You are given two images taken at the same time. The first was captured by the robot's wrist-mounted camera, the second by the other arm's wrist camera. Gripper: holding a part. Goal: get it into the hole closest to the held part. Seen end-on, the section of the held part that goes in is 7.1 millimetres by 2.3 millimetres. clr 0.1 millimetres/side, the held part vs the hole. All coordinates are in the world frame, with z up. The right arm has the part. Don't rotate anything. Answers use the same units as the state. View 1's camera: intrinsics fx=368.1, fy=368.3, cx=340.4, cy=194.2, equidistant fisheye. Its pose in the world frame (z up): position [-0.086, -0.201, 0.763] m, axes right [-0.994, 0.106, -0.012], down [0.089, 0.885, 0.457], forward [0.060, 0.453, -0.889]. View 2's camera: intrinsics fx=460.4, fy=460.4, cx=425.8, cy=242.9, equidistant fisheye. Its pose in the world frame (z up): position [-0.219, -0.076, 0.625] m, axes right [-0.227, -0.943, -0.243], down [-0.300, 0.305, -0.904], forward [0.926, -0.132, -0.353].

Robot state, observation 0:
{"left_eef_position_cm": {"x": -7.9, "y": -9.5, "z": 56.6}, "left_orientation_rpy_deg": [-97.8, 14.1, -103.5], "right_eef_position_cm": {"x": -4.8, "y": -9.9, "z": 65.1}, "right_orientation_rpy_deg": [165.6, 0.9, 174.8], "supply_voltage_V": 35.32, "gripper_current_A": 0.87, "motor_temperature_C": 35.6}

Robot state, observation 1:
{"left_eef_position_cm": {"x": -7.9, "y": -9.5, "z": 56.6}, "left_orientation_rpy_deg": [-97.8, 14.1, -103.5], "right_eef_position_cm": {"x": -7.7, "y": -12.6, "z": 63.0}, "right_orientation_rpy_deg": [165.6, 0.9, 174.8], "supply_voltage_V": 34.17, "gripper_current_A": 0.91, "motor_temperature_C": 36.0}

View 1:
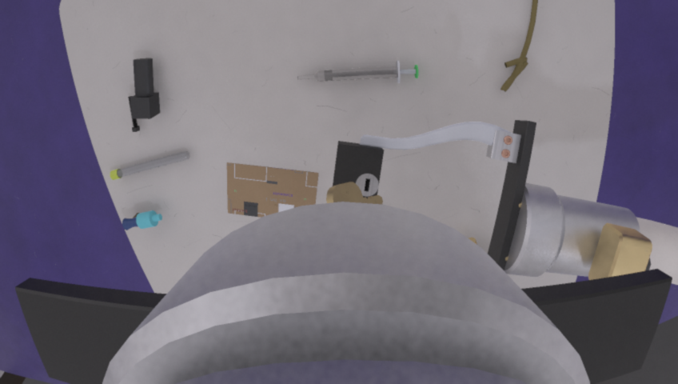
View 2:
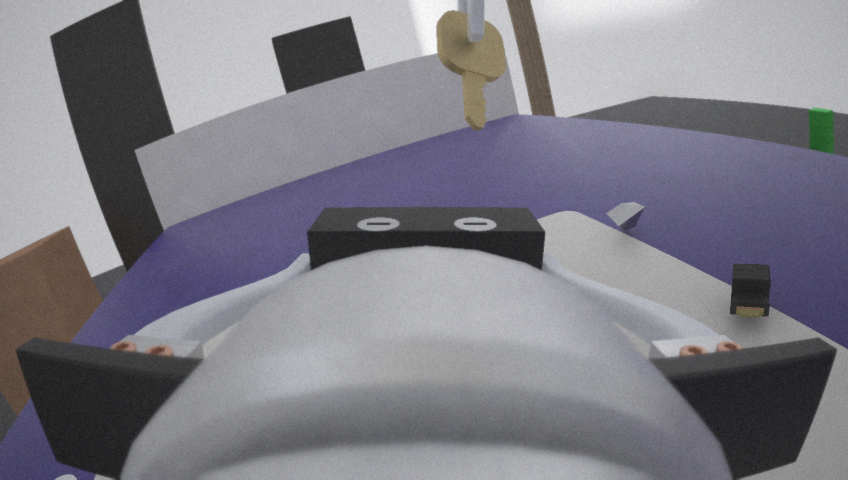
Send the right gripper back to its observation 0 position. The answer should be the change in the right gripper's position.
{"x": 2.9, "y": 2.7, "z": 2.1}
